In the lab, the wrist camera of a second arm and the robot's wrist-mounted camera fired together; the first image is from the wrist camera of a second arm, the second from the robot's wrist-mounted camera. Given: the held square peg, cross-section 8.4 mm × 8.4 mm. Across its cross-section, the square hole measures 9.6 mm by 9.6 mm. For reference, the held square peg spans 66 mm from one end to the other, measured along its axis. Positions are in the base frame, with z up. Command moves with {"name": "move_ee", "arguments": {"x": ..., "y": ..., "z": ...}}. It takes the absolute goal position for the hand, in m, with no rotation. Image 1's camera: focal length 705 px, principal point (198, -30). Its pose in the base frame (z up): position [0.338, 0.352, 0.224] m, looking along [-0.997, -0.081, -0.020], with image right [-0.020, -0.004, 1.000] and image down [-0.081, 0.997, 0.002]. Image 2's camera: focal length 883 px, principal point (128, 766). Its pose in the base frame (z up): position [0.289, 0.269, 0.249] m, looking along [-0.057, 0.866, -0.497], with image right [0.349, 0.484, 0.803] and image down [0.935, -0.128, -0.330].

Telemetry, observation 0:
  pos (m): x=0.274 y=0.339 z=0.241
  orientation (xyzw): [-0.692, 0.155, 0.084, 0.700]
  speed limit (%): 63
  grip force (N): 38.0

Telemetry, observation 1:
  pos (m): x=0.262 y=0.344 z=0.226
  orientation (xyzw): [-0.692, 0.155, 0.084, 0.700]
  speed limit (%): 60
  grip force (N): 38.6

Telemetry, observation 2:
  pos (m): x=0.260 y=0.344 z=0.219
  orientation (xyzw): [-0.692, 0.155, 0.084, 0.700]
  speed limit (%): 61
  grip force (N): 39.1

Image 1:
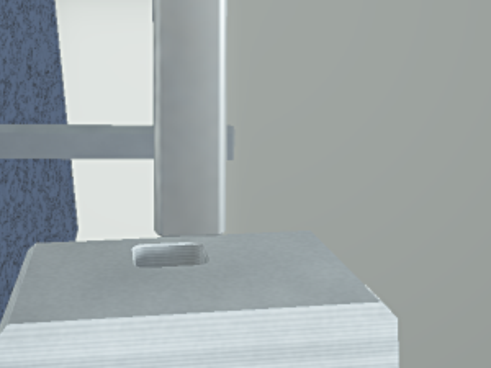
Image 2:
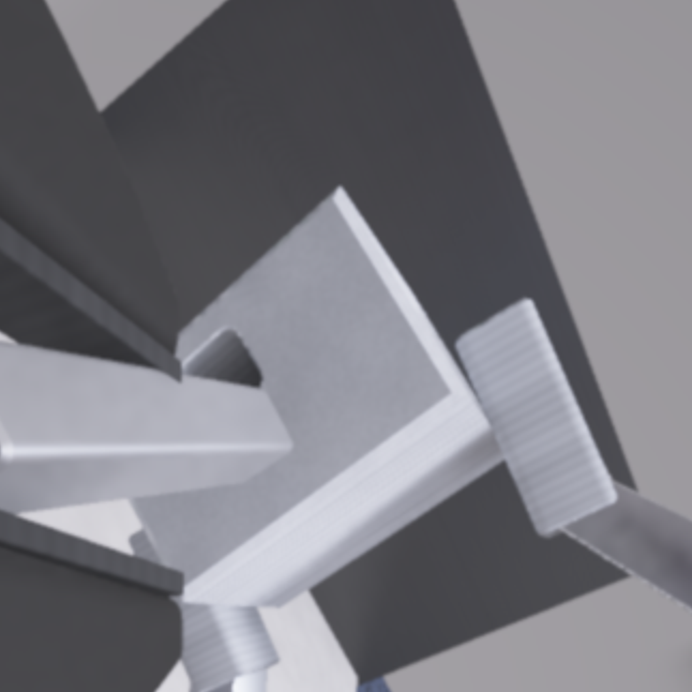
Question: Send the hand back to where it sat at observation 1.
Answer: {"name": "move_ee", "arguments": {"x": 0.262, "y": 0.344, "z": 0.226}}

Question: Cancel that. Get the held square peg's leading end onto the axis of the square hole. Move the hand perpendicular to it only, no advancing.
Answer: {"name": "move_ee", "arguments": {"x": 0.248, "y": 0.344, "z": 0.216}}
